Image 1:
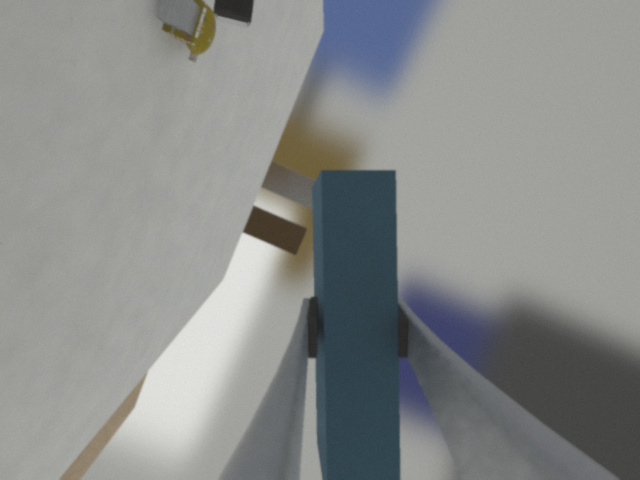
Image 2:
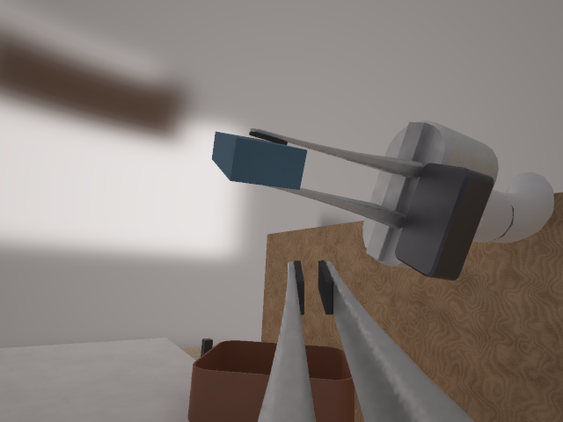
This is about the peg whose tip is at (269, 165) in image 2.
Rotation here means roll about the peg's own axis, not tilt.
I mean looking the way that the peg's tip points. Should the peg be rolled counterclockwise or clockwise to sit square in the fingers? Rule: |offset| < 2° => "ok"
Counterclockwise
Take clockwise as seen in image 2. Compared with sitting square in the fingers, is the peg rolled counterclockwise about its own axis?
Yes
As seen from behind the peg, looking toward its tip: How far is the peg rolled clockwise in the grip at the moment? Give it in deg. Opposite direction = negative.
6
